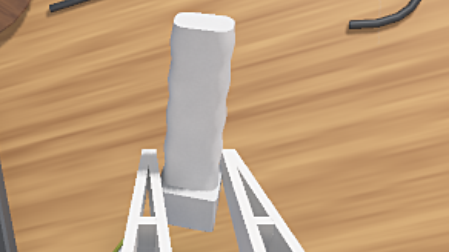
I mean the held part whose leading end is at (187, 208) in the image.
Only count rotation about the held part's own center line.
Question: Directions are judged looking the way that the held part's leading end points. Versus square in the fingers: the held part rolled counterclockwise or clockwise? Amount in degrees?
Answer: 16° clockwise

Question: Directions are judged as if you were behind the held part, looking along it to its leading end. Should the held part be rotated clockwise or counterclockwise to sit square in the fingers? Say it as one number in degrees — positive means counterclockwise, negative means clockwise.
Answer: +16

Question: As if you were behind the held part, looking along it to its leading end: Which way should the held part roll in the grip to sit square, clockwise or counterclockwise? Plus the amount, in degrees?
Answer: 16° counterclockwise
